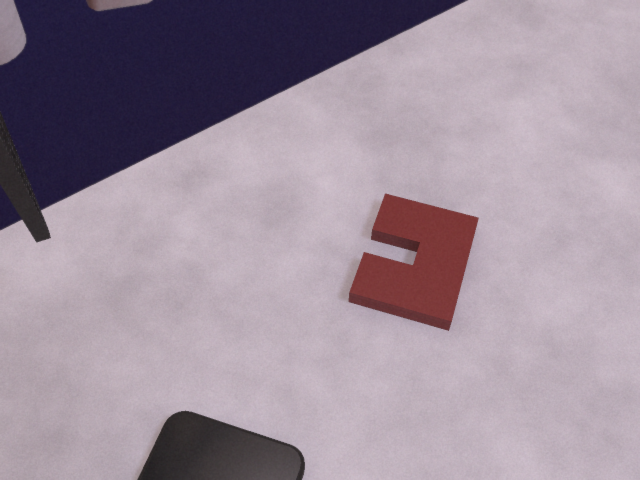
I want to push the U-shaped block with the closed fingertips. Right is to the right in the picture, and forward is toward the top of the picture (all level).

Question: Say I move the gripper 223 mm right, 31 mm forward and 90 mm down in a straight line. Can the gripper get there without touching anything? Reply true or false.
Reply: false
